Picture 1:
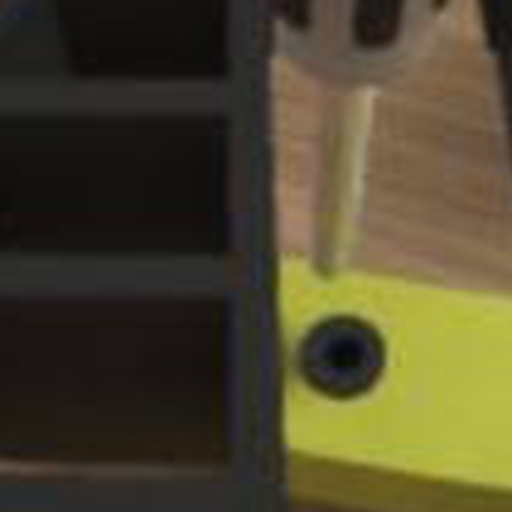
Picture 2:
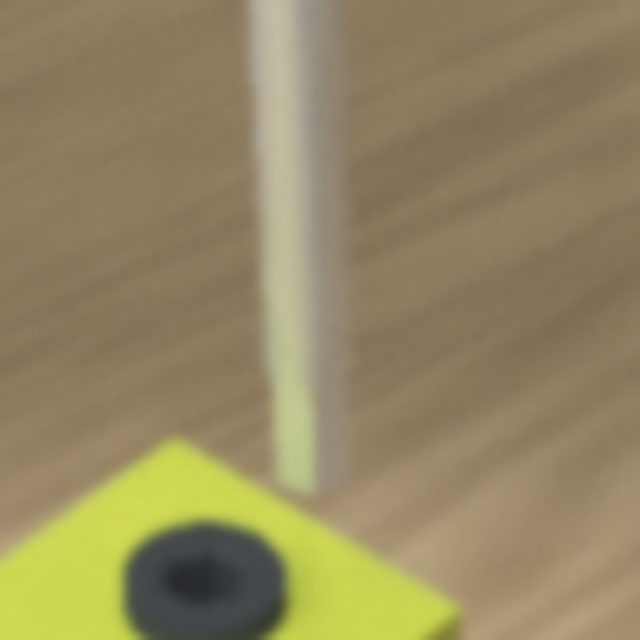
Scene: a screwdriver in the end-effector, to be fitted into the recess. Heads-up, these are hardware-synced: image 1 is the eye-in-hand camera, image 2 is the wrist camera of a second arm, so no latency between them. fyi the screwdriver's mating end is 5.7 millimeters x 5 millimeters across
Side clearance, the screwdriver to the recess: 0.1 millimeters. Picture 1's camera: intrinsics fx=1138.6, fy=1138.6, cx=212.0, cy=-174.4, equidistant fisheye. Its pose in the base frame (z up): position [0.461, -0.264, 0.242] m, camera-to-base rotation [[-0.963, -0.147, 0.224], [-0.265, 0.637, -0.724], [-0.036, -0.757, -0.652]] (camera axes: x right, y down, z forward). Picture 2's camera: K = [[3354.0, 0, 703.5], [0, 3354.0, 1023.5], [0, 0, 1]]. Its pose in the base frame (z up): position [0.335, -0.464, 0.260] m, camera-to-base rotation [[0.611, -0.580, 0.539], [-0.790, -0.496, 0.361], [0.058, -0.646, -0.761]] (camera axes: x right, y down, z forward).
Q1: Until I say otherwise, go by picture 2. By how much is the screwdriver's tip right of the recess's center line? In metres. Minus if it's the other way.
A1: 0.0082
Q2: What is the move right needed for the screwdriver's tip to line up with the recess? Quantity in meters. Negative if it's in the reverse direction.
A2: -0.0082
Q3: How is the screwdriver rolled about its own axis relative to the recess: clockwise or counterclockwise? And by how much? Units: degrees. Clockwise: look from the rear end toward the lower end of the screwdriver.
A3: Can't tell exactly from this view: somewhere between 1 degree counterclockwise and 30 degrees counterclockwise. I'd look again from closer, or from another side.
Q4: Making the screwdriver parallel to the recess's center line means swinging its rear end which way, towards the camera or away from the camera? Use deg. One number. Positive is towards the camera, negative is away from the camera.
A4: 0
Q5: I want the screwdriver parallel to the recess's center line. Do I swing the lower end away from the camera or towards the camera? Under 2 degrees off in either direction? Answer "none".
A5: none
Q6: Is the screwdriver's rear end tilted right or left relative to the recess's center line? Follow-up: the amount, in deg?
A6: 0 degrees
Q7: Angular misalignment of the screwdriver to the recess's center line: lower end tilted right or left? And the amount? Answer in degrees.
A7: 0 degrees
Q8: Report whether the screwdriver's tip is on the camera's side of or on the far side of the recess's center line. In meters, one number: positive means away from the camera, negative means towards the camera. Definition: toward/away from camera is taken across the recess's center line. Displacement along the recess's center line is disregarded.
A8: -0.0023
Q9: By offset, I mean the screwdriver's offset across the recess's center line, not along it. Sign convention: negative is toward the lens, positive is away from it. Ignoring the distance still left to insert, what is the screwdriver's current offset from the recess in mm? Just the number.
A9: -2.3
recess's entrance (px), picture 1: (343, 352)
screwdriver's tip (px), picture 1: (329, 266)
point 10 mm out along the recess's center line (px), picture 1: (347, 324)
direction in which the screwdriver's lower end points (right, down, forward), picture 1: [0.03, 0.76, 0.65]
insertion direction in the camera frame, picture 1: [0.04, 0.76, 0.65]
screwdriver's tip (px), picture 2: (312, 473)
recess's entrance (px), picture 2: (204, 574)
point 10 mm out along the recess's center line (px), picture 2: (196, 470)
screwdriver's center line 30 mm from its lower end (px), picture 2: (300, 115)
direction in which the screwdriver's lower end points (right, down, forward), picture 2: [-0.06, 0.64, 0.76]
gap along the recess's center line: 0.0113 m
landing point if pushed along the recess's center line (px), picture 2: (317, 591)
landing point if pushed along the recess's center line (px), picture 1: (325, 301)
